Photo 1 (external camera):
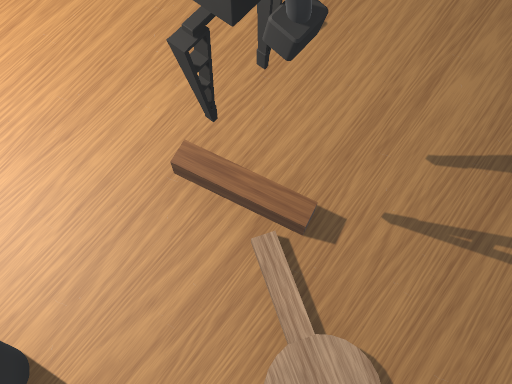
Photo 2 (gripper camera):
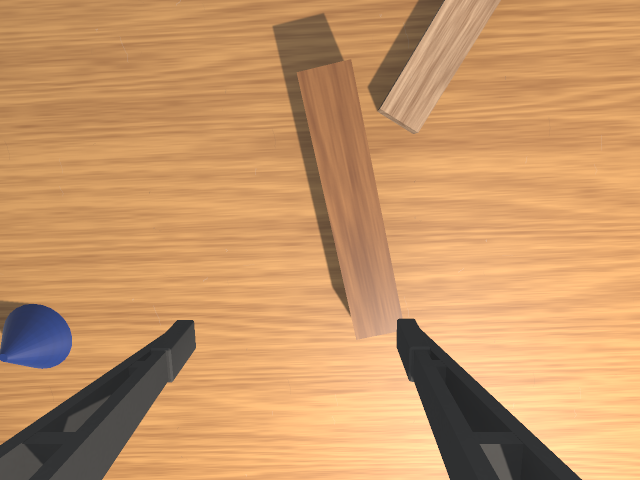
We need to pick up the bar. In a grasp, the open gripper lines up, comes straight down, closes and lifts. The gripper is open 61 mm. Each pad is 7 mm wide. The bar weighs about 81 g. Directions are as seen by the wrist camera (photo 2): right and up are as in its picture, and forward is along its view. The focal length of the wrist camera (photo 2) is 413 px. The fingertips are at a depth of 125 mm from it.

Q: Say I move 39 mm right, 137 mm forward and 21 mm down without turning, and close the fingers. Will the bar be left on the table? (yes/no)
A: no
